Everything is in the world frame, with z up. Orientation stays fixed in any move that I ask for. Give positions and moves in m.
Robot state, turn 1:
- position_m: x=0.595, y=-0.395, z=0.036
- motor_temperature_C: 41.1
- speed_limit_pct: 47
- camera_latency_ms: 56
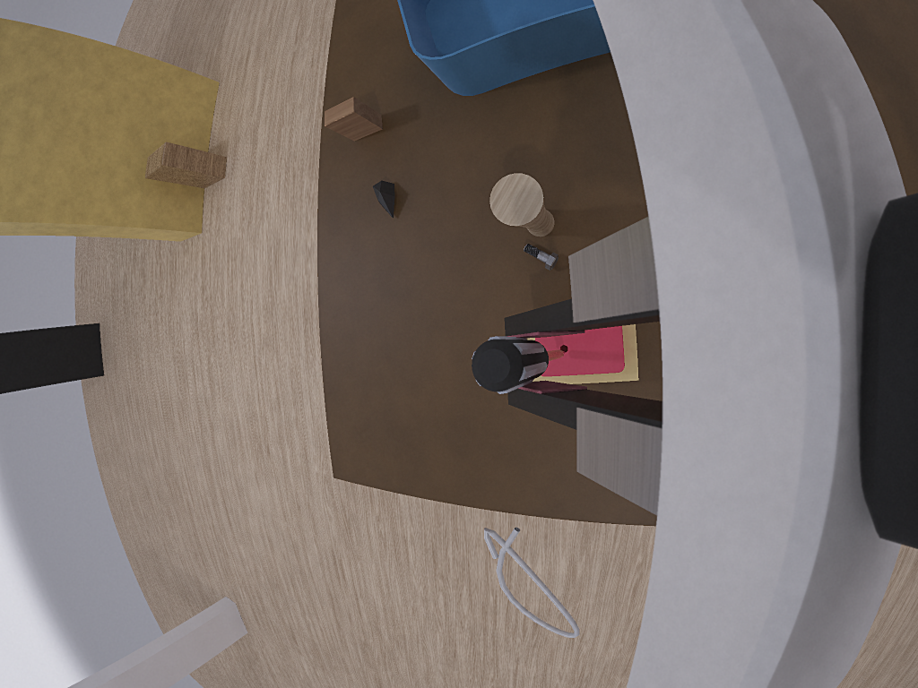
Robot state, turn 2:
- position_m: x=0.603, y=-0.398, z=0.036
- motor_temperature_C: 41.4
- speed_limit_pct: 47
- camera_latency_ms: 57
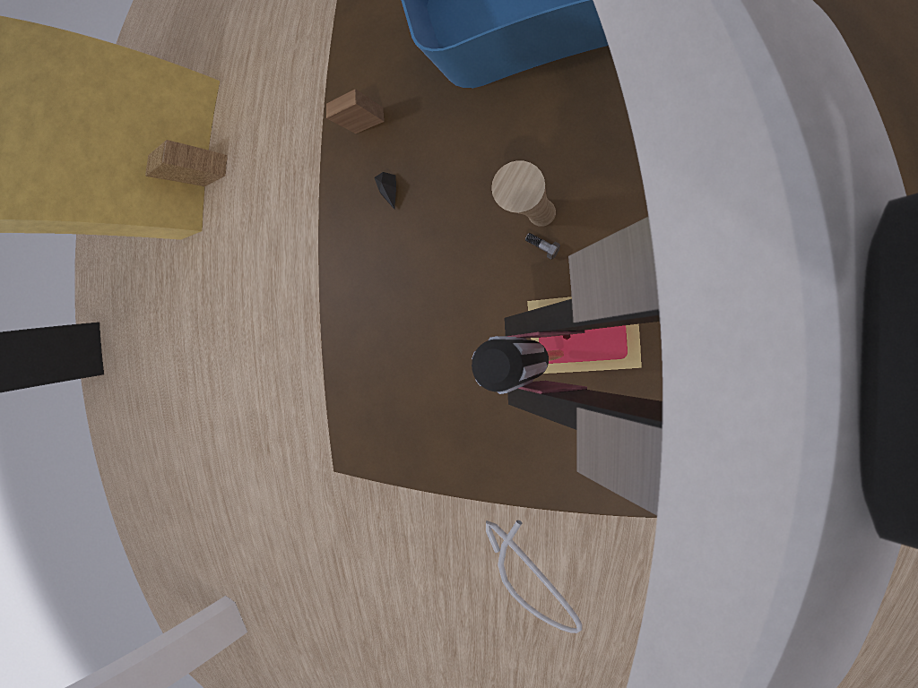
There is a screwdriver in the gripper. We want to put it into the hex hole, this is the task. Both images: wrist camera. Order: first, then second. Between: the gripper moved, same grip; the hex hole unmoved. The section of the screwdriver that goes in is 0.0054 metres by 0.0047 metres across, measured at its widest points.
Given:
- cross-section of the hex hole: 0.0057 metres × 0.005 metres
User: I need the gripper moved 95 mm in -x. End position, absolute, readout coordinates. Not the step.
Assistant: x=0.508, y=-0.398, z=0.036
